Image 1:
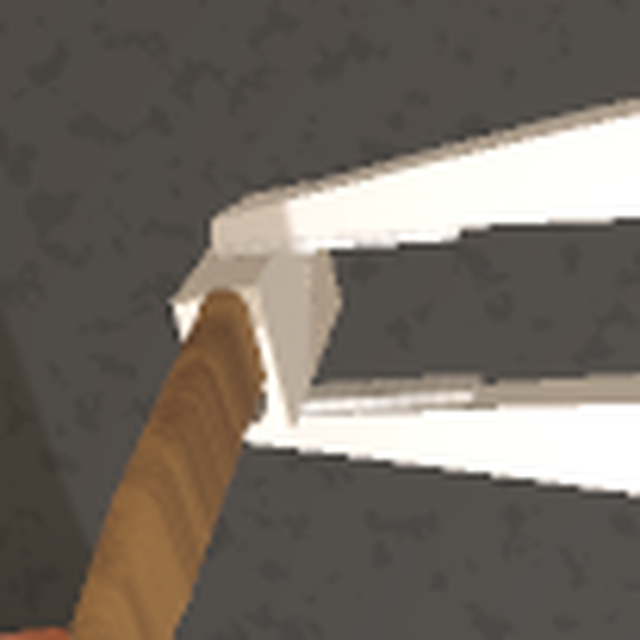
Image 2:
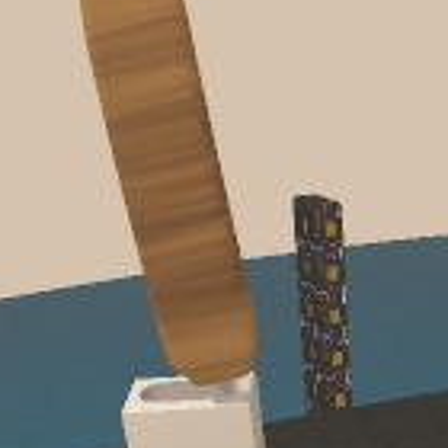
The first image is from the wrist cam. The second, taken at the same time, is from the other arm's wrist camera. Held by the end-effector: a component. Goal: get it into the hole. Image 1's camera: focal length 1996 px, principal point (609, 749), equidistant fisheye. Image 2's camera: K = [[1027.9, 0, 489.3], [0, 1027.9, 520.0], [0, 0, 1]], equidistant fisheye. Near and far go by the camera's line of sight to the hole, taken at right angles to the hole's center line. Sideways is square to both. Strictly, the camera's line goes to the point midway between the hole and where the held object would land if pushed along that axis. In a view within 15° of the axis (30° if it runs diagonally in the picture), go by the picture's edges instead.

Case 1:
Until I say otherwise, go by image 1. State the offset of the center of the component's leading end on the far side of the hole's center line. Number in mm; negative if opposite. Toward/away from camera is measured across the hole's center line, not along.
-6.1
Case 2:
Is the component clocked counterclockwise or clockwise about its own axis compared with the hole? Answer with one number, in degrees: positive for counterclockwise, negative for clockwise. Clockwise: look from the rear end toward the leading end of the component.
0.7
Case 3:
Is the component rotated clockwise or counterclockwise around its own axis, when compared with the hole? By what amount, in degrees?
0.7° counterclockwise
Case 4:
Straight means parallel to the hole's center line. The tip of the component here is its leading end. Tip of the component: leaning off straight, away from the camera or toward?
Toward
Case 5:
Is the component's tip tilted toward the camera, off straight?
Yes.
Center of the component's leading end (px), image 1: (240, 326)
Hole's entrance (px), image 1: (232, 368)
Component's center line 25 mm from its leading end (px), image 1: (200, 425)
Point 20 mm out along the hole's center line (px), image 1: (205, 422)
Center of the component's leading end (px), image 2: (222, 378)
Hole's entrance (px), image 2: (189, 390)
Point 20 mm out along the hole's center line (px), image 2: (172, 262)
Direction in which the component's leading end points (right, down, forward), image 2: [0.14, 0.84, 0.52]
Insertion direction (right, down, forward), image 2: [-0.01, 0.82, 0.57]
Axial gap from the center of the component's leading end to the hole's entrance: 3.0 mm
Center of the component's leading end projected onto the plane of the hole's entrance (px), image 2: (224, 396)
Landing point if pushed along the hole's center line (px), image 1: (244, 319)
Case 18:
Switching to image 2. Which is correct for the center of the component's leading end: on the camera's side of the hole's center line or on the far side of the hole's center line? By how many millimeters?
3.9 mm to the camera's side
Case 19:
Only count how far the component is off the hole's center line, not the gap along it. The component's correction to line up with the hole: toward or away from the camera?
Away
